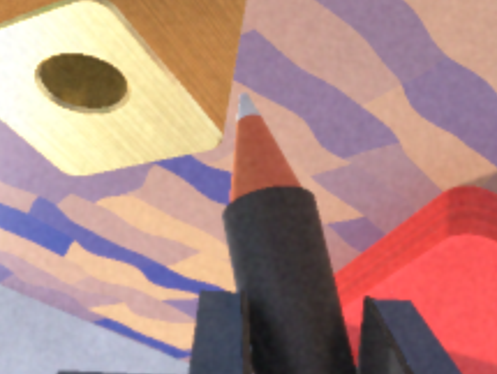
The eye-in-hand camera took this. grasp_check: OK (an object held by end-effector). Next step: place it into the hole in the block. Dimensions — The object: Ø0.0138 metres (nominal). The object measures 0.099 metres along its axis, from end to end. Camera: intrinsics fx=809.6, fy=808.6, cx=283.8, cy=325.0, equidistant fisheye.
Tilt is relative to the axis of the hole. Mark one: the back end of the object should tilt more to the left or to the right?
left
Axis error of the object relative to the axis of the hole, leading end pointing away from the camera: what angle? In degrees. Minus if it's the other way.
0
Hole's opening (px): (82, 84)
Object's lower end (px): (244, 95)
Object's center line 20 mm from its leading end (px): (268, 207)
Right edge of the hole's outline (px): (126, 93)
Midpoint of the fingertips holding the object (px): (301, 343)
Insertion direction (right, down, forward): [0.09, -0.92, 0.37]
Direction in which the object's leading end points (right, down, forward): [-0.20, -0.94, 0.29]
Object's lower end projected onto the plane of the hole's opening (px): (244, 93)
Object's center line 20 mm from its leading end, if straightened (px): (227, 204)
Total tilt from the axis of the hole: 18°
